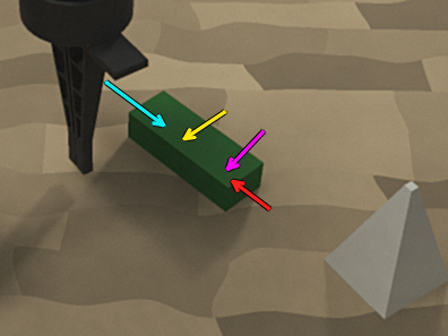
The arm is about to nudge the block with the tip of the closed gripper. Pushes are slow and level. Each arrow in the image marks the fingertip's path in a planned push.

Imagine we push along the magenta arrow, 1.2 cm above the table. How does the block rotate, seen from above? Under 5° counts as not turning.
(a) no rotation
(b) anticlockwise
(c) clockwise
c
